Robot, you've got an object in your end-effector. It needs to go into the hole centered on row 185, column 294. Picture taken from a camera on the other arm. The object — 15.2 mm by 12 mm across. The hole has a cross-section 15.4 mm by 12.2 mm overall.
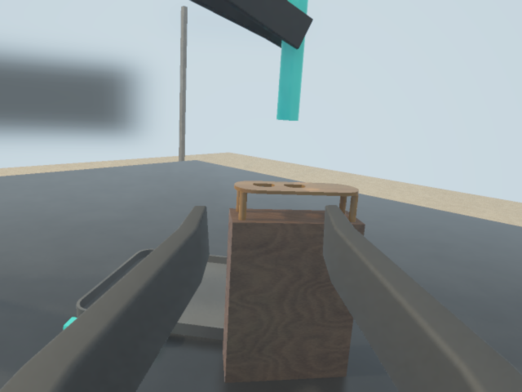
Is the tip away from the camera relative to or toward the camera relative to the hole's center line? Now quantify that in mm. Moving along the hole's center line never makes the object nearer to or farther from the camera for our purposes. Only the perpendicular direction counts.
Can't tell exactly from this view: probably between 0 mm and 15 mm away. A closer look or another angle would help.

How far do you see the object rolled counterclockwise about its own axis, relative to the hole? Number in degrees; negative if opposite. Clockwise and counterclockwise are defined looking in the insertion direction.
5.9

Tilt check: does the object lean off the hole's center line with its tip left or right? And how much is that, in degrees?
0.0°

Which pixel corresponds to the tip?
(287, 120)

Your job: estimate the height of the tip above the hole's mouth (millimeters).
45

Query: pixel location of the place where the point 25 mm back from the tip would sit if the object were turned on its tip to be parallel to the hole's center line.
(290, 82)

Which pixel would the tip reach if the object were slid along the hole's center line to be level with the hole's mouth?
(282, 184)
